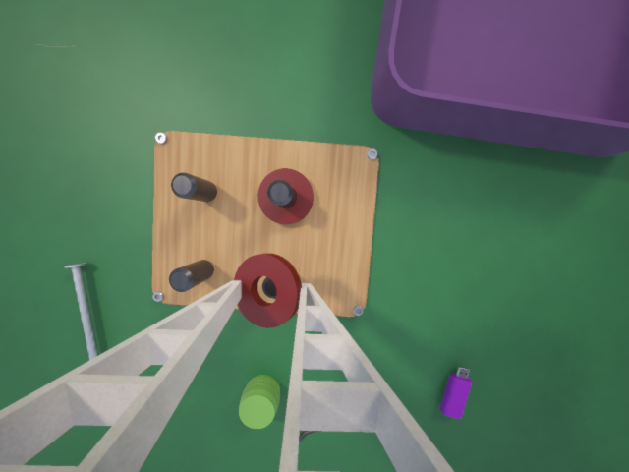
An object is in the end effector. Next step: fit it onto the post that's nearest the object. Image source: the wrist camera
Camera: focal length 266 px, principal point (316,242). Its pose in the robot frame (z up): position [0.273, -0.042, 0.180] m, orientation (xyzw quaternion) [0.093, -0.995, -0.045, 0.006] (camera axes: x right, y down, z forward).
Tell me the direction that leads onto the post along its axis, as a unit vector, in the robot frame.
[0.00, 0.00, -1.00]
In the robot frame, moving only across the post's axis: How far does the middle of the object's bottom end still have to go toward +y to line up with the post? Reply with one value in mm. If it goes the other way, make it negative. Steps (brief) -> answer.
Move to the right ≈ -0.4 mm, along [-0.98, -0.19, 0.00]
Move toward the bottom of the picture ≈ 3.2 mm, along [-0.19, 0.98, 0.00]
y: -0.4 × -0.19 + 3.2 × 0.98 = 3.2 mm
Answer: 3.2
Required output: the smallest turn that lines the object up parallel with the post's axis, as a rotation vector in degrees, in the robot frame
[3, -22, 0]
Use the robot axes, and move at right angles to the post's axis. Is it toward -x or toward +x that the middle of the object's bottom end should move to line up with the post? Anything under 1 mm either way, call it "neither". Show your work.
Move to the right ≈ -0.4 mm, along [-0.98, -0.19, 0.00]
Move toward the bottom of the picture ≈ 3.2 mm, along [-0.19, 0.98, 0.00]
x: -0.4 × -0.98 + 3.2 × -0.19 = -0.2 mm
Answer: neither
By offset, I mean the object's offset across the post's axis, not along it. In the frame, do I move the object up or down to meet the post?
down
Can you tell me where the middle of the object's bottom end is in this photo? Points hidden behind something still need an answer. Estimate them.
(270,288)
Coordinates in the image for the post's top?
(273,287)
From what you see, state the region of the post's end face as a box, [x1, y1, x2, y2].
[265, 279, 282, 296]
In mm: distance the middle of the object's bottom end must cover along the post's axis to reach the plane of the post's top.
14.0 mm
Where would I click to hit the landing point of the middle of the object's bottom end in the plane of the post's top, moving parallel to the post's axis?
(274,281)
